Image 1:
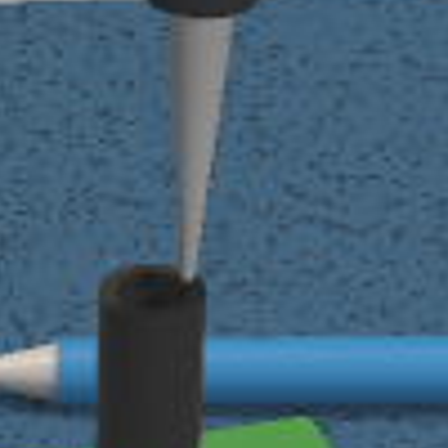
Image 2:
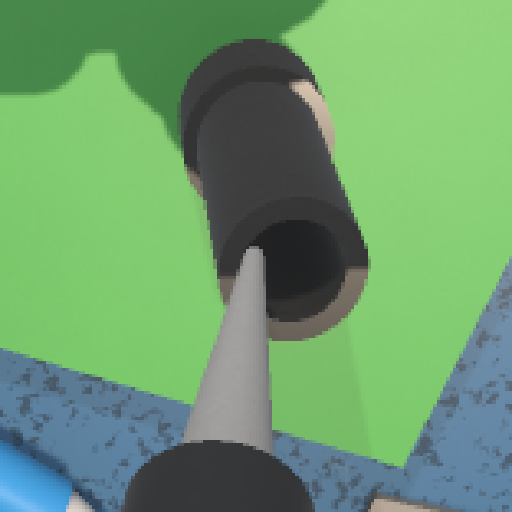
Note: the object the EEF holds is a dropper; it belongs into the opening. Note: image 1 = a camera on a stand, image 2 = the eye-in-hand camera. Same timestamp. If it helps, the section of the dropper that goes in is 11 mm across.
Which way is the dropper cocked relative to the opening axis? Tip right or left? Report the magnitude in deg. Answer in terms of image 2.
11° right
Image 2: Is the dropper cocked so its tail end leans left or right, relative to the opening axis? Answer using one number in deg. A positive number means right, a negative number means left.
-11
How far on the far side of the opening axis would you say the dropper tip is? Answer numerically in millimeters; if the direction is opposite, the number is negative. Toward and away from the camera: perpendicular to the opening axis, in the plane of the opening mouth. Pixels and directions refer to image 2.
-4.0
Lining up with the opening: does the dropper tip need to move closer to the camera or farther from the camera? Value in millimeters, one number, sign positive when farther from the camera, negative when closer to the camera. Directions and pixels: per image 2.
+4.0
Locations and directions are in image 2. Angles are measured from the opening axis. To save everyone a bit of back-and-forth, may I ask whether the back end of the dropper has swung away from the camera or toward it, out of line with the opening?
Away
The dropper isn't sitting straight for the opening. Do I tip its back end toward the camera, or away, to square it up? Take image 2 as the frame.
Toward
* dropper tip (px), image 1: [186, 278]
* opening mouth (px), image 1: [152, 290]
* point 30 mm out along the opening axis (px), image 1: [157, 125]
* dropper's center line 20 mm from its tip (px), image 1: [193, 158]
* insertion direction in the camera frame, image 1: [0.03, 0.80, 0.60]
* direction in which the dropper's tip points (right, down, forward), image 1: [-0.01, 0.91, 0.42]
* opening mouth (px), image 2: [293, 271]
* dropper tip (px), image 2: [253, 256]
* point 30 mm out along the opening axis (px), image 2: [325, 388]
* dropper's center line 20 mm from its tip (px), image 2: [240, 356]
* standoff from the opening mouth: 1.9 mm
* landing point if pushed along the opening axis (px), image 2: [252, 249]
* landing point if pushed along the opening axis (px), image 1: [186, 288]
